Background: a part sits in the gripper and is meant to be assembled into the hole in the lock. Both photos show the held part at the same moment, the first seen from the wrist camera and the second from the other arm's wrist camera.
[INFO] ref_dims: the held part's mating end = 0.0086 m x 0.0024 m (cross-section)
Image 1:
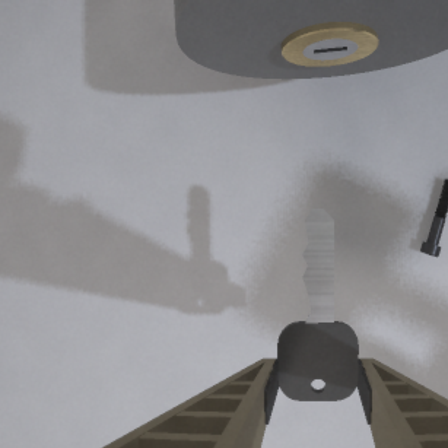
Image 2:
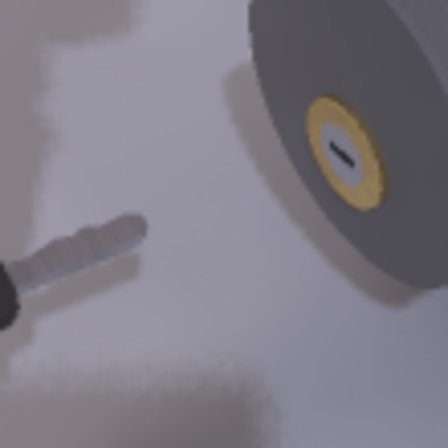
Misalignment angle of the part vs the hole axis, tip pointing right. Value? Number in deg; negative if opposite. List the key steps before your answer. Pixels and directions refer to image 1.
Tip at (317,208)
50 mm back along its center line: (318,396)
If it were straight, that would be at (339,394)
The difference has a component of 20.8 px left
At about 3.66 px/mm, that's 20.8 / 3.66 = 5.7 mm
Its rear end leans asin(5.7 / 50) = 7° that way, so its tip points right
Answer: 7
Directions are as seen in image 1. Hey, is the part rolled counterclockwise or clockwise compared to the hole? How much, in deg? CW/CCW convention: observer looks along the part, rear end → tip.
2 degrees clockwise
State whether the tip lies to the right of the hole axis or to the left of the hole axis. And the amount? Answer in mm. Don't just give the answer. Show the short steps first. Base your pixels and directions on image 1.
Tip at (317,208), hole at (330,49)
Gap along the axis ≈ 43.2 mm
Pushed straight in, it lands at (297,53)
Its miss has a component of 33.0 px left
Scale that way ≈ 3.81 px/mm
Offset = 33.0 / 3.81 = 8.7 mm
Answer: 8.7 mm left
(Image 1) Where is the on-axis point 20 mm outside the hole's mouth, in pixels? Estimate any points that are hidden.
(340,118)
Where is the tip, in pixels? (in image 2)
(145,221)
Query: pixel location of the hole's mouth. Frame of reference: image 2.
(342,154)
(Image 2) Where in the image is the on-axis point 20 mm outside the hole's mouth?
(264,195)
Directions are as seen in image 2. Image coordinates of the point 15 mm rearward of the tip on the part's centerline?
(76,249)
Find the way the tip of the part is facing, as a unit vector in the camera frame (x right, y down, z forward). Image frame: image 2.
[0.88, -0.31, 0.35]
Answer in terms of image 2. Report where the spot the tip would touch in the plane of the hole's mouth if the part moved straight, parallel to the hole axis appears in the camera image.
(317,133)
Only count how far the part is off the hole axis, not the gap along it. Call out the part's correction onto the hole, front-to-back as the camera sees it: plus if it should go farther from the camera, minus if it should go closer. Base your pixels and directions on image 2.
-5.8 mm
